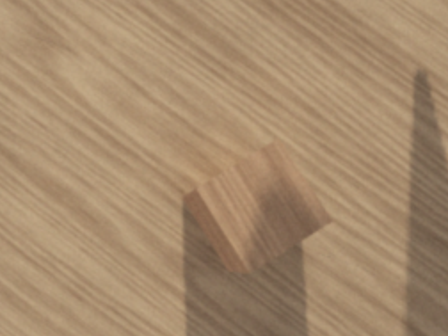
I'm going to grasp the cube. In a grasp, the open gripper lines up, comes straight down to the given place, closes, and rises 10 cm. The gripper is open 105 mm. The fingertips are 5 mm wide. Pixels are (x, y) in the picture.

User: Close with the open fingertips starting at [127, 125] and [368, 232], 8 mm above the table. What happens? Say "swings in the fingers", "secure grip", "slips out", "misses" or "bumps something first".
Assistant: secure grip
